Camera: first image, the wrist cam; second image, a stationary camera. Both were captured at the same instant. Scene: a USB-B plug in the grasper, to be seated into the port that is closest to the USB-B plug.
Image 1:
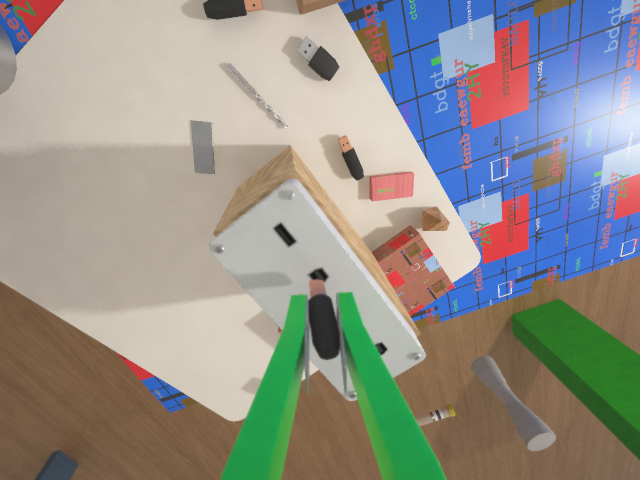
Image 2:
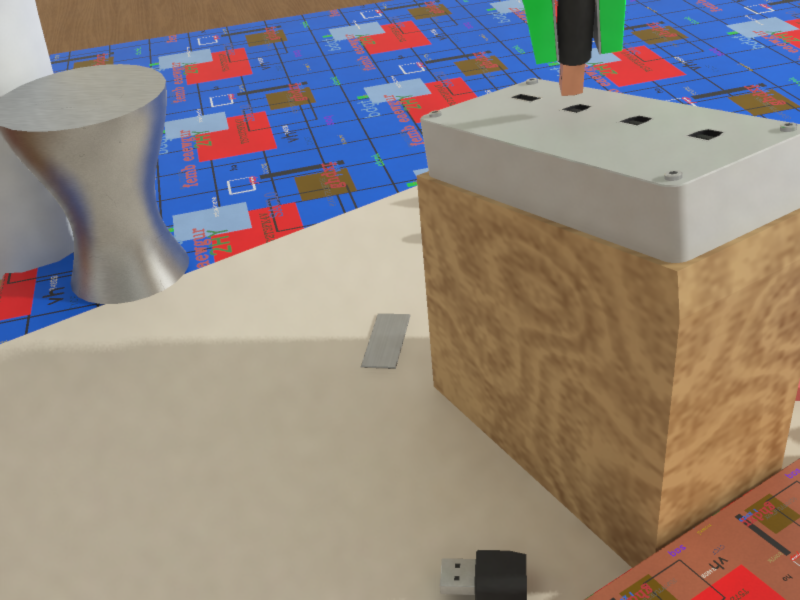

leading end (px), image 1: (316, 285)
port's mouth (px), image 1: (319, 276)
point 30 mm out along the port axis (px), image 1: (320, 305)
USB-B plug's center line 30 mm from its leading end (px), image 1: (325, 333)
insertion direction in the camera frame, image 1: [-0.02, -0.30, 0.95]
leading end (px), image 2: (571, 89)
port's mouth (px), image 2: (577, 108)
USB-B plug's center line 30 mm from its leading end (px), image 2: (576, 6)
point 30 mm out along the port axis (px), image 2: (569, 19)
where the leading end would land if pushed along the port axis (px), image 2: (572, 110)
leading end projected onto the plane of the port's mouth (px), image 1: (316, 279)
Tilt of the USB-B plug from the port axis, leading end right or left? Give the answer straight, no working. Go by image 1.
left
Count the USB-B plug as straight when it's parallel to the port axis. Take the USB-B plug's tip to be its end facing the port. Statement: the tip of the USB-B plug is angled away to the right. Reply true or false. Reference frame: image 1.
false
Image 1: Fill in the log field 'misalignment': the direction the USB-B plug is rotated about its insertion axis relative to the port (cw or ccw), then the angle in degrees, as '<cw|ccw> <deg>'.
cw 34
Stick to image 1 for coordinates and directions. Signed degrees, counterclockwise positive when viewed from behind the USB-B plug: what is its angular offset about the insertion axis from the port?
-34
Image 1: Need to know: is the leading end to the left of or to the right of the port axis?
left
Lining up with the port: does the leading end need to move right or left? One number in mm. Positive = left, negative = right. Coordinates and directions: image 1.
-1.6
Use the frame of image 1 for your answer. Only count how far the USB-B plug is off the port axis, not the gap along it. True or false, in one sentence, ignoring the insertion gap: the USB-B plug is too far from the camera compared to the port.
True, it is too far from the camera.
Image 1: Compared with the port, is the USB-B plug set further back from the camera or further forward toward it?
Further back
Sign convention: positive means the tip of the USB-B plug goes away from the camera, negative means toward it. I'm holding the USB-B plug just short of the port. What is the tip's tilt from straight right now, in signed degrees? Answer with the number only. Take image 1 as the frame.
-16
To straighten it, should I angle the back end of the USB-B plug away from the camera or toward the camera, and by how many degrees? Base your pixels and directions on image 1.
Toward the camera, 16 degrees
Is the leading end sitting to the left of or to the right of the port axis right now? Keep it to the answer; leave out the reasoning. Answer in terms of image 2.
left
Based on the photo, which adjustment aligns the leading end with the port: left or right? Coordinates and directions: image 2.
right
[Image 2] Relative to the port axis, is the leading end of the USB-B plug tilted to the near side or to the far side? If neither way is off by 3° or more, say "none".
far side
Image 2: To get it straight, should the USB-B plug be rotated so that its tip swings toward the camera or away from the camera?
Toward the camera
